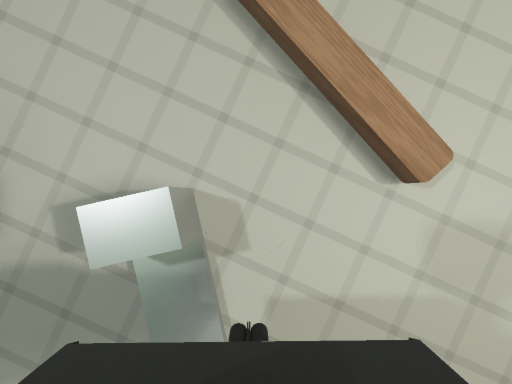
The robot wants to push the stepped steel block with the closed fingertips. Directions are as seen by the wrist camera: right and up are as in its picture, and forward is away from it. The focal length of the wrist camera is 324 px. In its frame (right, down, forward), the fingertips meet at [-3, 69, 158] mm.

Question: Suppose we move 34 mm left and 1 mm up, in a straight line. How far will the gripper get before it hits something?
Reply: All the way

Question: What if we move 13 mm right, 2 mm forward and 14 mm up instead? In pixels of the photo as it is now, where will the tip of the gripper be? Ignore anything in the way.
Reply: [275, 302]

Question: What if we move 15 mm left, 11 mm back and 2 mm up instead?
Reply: [215, 337]

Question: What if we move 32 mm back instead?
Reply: [247, 367]

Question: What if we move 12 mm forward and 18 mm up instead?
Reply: [249, 288]
